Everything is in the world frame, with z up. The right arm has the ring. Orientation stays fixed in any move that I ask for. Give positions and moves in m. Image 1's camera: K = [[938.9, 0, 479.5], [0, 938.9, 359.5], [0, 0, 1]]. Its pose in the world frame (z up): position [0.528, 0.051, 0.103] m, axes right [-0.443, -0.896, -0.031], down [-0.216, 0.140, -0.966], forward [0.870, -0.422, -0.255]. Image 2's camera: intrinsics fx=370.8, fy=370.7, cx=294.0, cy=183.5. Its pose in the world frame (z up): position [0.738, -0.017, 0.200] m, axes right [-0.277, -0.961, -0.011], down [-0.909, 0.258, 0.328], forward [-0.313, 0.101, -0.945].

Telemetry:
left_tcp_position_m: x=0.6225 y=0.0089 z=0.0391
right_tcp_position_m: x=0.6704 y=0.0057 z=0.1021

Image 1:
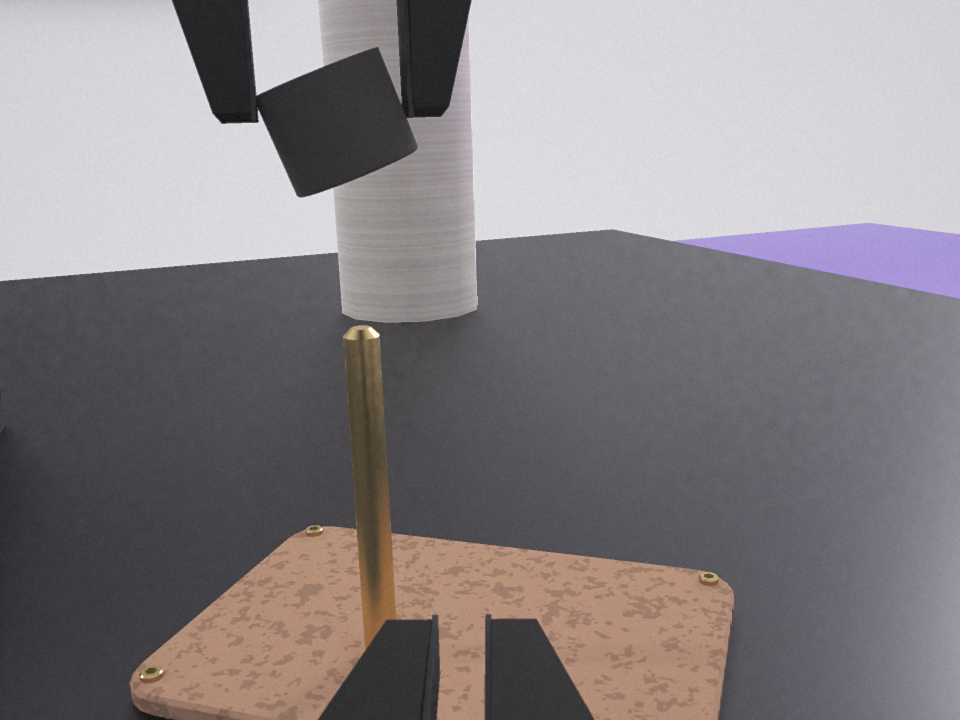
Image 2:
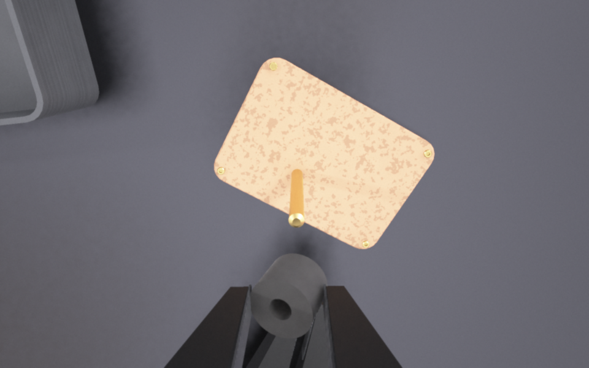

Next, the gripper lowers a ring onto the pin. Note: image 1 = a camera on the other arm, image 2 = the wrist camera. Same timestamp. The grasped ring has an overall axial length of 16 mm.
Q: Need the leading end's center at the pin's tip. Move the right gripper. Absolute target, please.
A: x=0.6792 y=0.0040 z=0.0755
